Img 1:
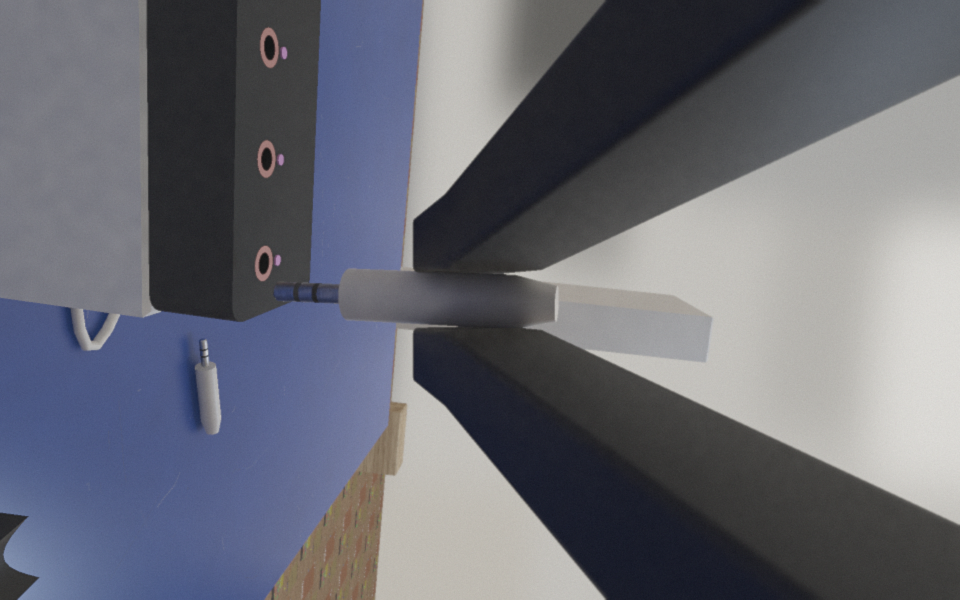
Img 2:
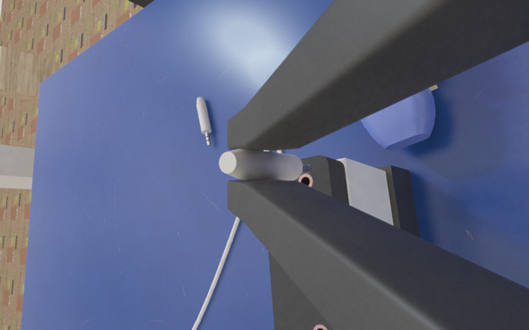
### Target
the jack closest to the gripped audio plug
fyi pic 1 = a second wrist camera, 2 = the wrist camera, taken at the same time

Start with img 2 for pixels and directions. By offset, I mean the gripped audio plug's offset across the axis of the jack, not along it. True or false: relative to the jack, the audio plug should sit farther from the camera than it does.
True

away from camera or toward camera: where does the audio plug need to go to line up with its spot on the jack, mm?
away from camera, 3.1 mm

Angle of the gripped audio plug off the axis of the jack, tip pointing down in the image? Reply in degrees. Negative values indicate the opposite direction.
-4

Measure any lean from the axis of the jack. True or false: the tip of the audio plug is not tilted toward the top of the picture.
False

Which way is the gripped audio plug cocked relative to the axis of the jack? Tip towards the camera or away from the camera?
Away

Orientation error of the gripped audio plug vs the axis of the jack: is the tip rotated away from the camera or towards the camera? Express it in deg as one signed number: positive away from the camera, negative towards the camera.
4
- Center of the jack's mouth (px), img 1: [263, 263]
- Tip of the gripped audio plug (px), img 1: [276, 291]
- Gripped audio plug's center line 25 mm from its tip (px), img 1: [409, 297]
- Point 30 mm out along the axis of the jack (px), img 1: [419, 282]
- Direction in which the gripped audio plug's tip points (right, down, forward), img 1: [-0.98, -0.04, 0.21]
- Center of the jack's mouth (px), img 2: [305, 181]
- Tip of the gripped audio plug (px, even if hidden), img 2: [308, 169]
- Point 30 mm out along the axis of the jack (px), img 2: [261, 174]
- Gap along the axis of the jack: 0.0050 m
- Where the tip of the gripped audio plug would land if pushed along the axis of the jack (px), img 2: [314, 170]
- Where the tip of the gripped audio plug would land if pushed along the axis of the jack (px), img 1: [250, 287]

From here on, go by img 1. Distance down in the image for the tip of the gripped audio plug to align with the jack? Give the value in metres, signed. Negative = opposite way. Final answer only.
-0.0047

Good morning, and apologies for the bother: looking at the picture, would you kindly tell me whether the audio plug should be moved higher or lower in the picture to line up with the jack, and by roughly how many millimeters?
Higher, by 4.7 mm
